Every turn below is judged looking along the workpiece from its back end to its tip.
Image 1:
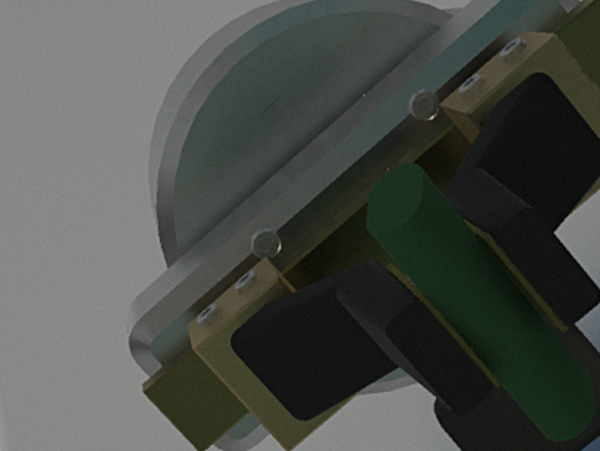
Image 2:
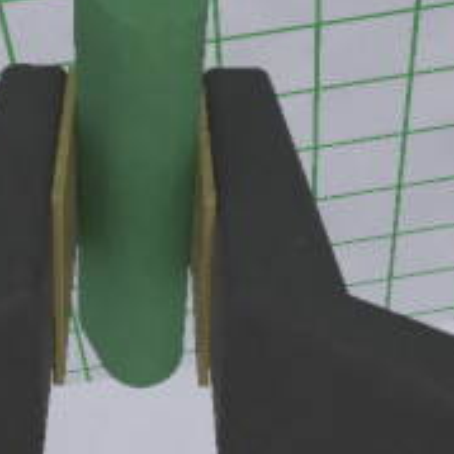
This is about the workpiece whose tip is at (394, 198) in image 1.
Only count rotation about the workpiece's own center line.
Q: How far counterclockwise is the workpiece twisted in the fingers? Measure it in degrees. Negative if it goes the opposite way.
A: 30

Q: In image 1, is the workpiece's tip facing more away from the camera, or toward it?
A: toward

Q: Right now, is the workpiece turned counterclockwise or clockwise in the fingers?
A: counterclockwise
